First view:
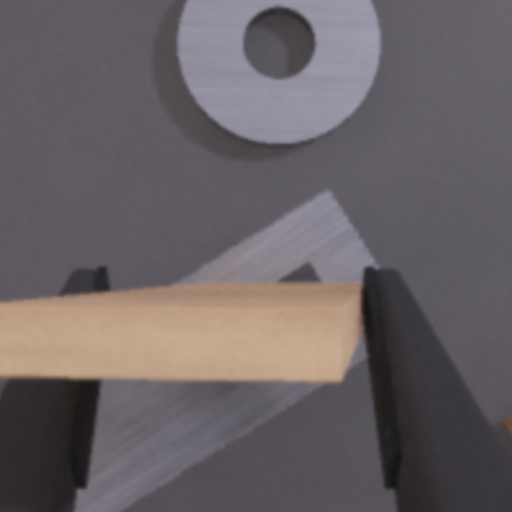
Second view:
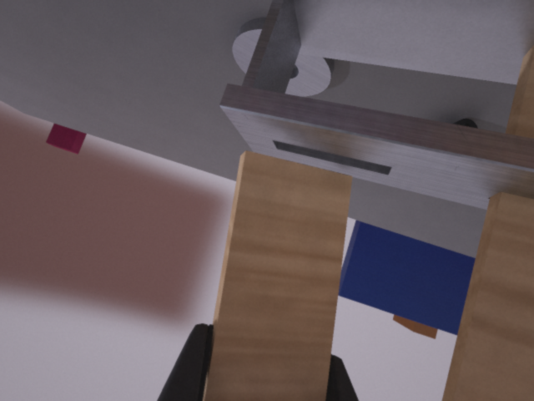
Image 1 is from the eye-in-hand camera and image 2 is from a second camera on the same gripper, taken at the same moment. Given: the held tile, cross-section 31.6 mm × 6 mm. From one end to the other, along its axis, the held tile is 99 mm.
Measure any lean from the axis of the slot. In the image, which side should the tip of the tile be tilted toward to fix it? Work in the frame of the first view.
Left
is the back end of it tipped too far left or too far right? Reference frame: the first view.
left
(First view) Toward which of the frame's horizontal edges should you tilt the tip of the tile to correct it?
Toward the bottom edge
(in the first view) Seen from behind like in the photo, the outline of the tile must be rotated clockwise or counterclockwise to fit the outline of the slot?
counterclockwise
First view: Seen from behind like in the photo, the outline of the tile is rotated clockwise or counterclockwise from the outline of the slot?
clockwise
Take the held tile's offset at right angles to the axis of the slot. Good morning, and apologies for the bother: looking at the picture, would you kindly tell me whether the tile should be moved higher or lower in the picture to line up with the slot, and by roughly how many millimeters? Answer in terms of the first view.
Lower, by 4.0 mm
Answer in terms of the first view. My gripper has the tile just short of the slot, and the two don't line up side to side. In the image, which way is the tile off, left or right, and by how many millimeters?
Right, 6.6 mm
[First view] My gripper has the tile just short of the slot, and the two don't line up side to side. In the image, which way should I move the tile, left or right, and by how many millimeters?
Left, 6.6 mm
